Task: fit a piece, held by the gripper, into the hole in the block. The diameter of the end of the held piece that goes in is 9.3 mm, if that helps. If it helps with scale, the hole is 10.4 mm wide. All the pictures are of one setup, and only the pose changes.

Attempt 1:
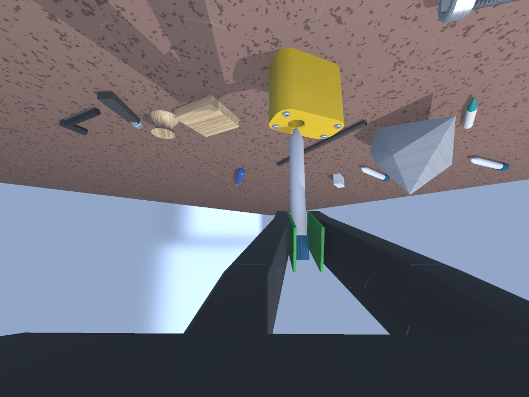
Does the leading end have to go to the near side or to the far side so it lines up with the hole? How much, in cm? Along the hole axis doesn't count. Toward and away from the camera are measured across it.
near side, 0.5 cm
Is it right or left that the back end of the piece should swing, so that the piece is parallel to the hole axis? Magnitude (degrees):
right, 0.4 degrees
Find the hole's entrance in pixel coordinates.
[295, 124]
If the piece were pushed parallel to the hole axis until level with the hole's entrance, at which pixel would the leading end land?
[296, 128]

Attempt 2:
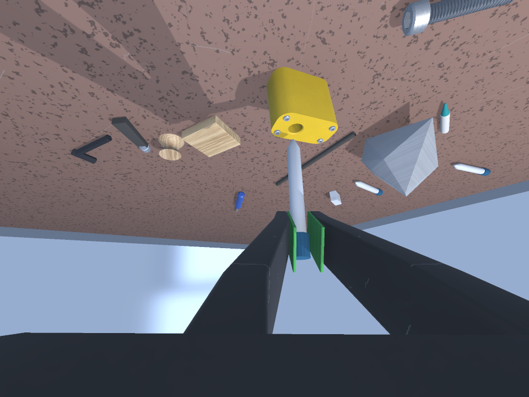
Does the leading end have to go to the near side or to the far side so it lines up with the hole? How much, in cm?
near side, 0.4 cm
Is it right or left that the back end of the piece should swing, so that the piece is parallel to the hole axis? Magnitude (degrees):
right, 3.9 degrees
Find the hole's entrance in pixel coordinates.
[295, 129]
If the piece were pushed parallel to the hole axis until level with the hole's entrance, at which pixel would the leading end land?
[291, 133]
